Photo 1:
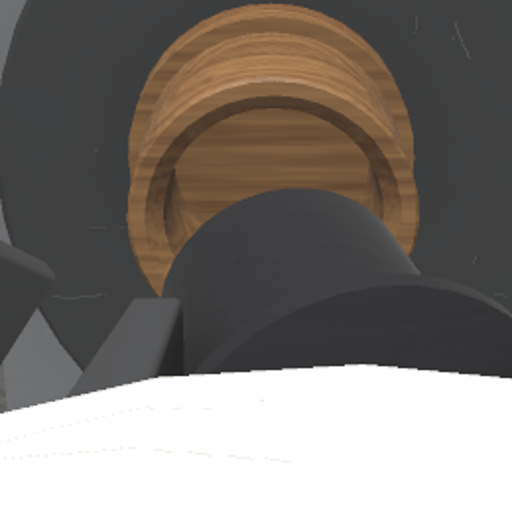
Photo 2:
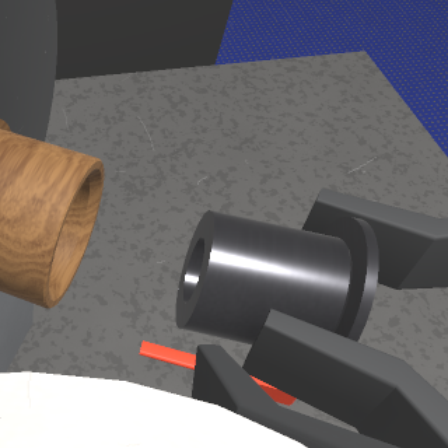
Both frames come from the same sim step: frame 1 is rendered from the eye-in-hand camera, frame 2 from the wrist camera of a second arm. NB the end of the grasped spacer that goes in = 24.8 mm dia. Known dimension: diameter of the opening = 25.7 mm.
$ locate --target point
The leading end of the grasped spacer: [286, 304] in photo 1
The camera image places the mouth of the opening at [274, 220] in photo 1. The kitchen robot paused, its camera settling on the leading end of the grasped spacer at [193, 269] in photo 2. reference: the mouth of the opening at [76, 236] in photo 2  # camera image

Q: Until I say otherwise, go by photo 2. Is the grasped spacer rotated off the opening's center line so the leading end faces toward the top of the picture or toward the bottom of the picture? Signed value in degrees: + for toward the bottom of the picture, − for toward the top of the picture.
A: 6
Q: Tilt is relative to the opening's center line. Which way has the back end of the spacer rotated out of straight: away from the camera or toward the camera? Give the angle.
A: Away from the camera, 12°
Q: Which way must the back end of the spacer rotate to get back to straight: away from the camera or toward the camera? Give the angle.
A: Toward the camera, 12°
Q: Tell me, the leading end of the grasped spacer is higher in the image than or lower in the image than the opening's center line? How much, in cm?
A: Higher, 0.11 cm
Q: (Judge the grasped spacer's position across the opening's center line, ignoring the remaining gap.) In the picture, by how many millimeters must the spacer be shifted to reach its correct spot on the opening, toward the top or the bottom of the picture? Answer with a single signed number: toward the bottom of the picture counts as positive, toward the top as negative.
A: +1.1 mm
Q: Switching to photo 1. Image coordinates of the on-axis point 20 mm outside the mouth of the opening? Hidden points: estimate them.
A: [276, 288]
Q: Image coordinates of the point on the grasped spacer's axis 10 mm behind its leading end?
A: [311, 356]
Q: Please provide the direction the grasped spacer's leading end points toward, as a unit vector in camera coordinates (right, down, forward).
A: [-0.27, -0.44, 0.86]
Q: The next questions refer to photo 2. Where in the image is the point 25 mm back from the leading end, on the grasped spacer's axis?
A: [315, 296]
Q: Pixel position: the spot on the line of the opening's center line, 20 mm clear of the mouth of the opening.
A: [165, 266]
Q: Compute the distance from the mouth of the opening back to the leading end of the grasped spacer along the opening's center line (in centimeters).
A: 2.55 cm
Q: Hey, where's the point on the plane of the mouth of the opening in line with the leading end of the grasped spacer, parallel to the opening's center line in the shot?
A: [78, 231]
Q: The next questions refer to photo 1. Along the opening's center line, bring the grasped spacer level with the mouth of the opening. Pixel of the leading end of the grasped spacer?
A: [281, 215]
